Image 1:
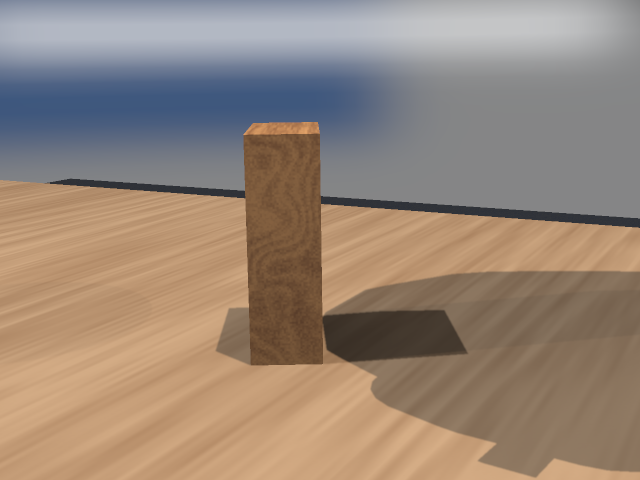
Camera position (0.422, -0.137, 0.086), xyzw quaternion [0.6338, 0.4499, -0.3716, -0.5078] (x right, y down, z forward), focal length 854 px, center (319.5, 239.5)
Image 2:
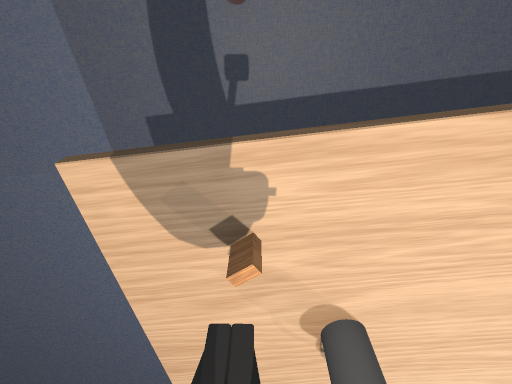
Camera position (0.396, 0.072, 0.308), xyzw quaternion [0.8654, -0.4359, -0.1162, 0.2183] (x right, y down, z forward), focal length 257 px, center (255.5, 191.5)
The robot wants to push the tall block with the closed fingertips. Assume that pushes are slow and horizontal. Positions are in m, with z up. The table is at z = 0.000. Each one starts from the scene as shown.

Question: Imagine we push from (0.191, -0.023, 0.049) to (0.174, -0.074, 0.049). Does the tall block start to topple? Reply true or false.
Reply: true

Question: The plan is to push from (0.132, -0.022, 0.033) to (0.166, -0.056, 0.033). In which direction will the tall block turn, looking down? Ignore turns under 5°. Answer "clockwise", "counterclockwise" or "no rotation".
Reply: no rotation

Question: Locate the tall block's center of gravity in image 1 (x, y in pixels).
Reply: (286, 237)
